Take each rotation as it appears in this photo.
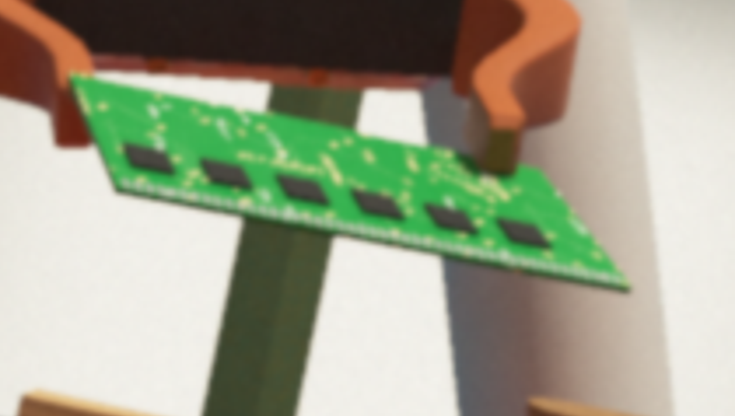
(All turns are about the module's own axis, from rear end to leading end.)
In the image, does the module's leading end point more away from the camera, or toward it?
Toward
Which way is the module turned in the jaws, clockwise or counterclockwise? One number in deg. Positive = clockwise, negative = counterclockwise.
10
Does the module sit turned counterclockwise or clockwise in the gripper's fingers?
Clockwise
